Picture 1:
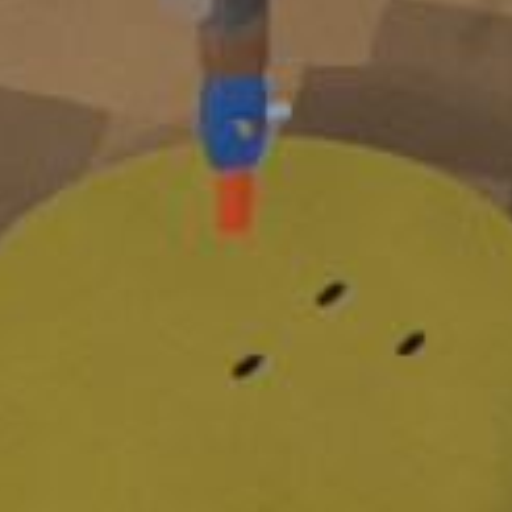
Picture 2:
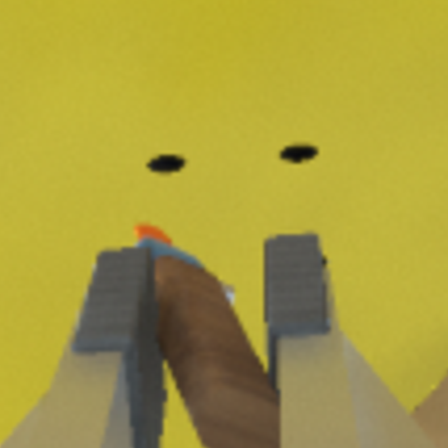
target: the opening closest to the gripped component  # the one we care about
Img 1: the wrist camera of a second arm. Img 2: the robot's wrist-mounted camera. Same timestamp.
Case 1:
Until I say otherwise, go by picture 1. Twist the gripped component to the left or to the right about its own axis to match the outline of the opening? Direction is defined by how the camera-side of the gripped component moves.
Right
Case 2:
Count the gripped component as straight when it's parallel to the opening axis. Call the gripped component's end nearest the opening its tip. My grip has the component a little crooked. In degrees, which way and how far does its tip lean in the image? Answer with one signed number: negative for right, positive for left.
4°
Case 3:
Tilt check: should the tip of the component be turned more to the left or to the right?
right
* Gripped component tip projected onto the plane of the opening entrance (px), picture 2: (166, 162)
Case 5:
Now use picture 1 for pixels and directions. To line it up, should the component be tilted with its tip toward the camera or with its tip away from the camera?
Tilt it 11° with its tip away from the camera.
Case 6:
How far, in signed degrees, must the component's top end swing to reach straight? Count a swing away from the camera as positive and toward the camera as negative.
-11°
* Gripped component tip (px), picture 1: (233, 228)
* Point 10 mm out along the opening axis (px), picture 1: (242, 316)
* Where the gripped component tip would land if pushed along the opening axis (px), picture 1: (245, 365)
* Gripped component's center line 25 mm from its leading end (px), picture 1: (233, 53)
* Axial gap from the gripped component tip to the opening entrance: 26.6 mm
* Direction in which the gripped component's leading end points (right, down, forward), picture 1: [-0.07, 0.74, 0.67]
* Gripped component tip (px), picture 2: (152, 233)
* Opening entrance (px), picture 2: (166, 164)
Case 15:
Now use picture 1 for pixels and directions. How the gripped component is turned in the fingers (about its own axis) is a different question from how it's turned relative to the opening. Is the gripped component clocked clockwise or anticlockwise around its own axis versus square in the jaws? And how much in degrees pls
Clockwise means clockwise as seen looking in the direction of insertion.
Unclear from this view: somewhere between 42° clockwise and 13° clockwise. I'd look again from closer, or from another side.
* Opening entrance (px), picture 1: (247, 366)
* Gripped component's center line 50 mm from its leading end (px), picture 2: (222, 381)
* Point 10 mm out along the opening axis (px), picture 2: (162, 188)
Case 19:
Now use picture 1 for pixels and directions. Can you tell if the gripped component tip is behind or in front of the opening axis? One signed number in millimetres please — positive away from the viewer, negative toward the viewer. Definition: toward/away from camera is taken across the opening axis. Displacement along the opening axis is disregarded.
+0.1
